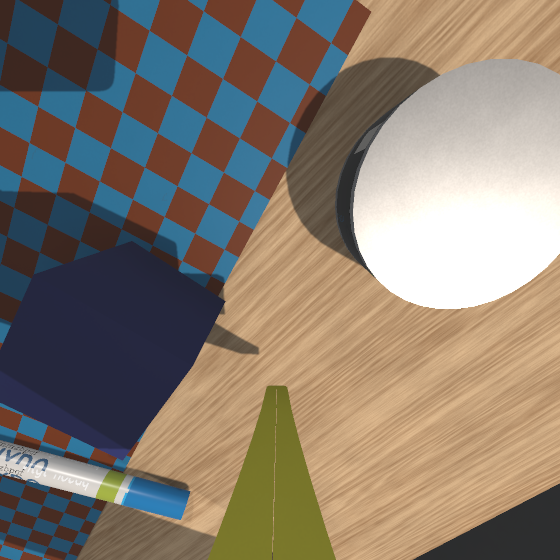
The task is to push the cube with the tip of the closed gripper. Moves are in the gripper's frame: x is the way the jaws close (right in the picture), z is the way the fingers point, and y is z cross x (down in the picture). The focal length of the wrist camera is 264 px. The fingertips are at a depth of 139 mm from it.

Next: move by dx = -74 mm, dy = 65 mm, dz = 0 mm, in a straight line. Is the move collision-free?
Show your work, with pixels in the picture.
Path of the gripper's tip: (276, 388) to (152, 473)
Height above the table: 22 mm to 22 mm
Nothing is in the way.
Answer: Yes.

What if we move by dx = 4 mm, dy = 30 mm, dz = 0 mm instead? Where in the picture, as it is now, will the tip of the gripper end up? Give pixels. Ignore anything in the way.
(282, 431)
